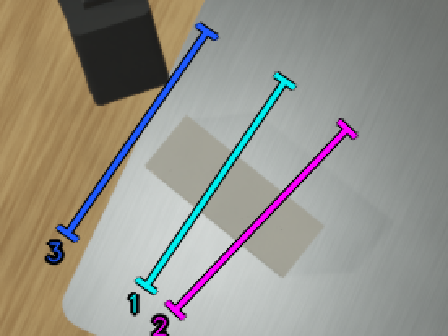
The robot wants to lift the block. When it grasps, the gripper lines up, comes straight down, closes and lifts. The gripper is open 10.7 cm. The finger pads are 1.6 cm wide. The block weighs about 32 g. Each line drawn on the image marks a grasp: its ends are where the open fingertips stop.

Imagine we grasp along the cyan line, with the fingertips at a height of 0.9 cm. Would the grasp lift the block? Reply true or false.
true
